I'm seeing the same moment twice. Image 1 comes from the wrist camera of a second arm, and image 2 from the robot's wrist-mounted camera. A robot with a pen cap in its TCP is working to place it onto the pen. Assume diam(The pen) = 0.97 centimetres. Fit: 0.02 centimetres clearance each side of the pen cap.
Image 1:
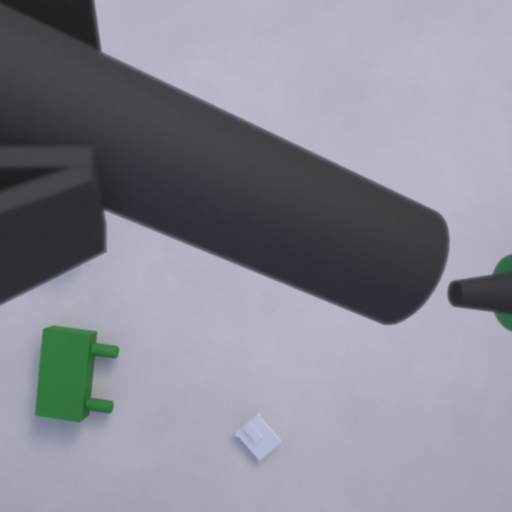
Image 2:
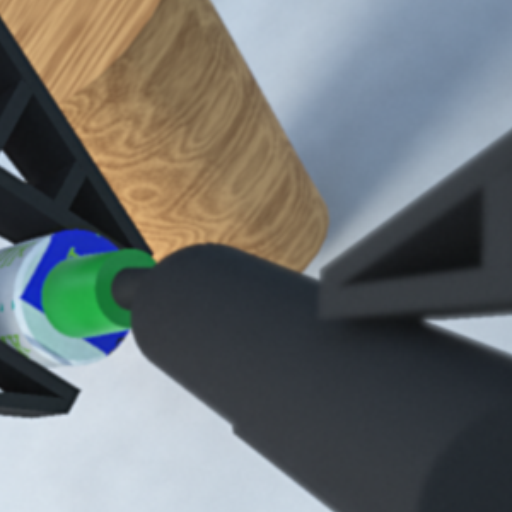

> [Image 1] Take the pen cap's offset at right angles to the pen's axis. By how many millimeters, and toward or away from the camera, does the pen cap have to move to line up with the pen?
2 mm toward the camera.

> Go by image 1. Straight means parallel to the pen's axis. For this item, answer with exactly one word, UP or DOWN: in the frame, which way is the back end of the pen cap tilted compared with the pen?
UP

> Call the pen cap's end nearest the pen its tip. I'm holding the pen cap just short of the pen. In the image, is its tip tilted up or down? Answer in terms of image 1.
Down

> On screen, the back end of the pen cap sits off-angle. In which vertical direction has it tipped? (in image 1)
Up

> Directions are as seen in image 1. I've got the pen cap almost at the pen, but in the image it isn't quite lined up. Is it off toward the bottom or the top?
top

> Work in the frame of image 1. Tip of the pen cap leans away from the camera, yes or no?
Yes

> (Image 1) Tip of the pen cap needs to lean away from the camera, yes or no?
No
